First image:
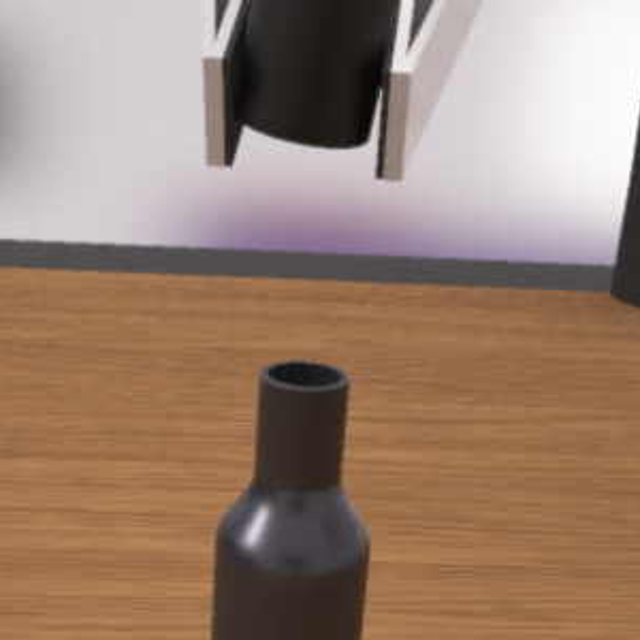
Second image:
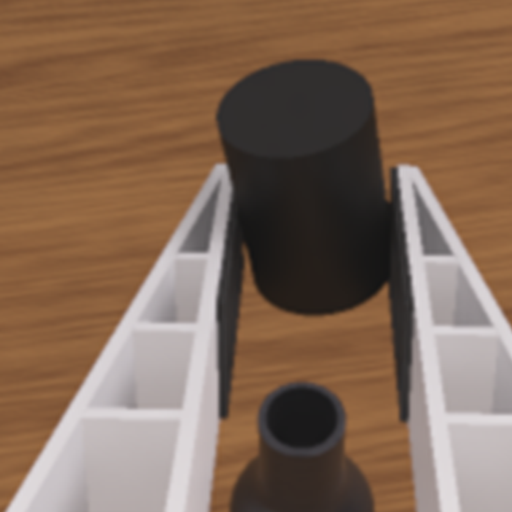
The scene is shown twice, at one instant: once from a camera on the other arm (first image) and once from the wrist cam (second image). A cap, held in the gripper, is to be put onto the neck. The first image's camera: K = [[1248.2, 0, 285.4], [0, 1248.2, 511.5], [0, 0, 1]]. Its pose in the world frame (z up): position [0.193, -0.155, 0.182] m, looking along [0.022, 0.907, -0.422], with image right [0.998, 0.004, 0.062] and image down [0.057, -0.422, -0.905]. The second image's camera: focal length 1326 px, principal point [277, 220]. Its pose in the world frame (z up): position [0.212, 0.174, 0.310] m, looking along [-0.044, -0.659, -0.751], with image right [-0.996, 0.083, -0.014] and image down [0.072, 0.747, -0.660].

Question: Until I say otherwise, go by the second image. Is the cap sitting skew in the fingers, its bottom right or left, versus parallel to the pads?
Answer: right
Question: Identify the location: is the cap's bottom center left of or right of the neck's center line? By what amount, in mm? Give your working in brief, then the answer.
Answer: Bottom at [323, 265], neck at [301, 417]
Gap along the axis ≈ 40.8 mm
Pushed straight on, it lands at [320, 413]
Its miss has a component of 18.7 px right
Scale that way ≈ 5.72 px/mm
Offset = 18.7 / 5.72 = 3.3 mm
=> right, 3.3 mm
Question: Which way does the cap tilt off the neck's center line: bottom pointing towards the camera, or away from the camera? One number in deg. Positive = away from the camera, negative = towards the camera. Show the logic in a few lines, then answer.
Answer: Bottom at [323, 265]
30 mm back along its center line: [295, 109]
If it were straight, that would be at [325, 124]
The difference has a component of 16.7 px away from the camera
At about 5.15 px/mm, that's 16.7 / 5.15 = 3.2 mm
Its top leans asin(3.2 / 30) = 6° that way, so its bottom points towards the camera
=> -6
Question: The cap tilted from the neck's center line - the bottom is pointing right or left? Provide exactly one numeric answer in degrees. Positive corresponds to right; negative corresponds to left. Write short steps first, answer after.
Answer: Bottom at [323, 265]
30 mm back along its center line: [295, 109]
If it were straight, that would be at [325, 124]
The difference has a component of 31.1 px left
At about 7.36 px/mm, that's 31.1 / 7.36 = 4.2 mm
Its top leans asin(4.2 / 30) = 8° that way, so its bottom points right
=> +8
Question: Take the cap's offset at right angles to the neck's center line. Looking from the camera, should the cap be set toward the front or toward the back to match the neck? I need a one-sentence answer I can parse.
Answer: It should be set toward the front.
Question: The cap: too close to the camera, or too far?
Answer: Too far
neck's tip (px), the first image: [304, 374]
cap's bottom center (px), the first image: [301, 126]
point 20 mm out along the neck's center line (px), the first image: [313, 258]
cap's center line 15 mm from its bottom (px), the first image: [320, 26]
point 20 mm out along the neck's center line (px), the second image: [301, 350]
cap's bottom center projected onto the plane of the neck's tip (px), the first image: [285, 374]
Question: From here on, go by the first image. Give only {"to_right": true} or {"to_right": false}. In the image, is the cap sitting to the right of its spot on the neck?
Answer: {"to_right": false}
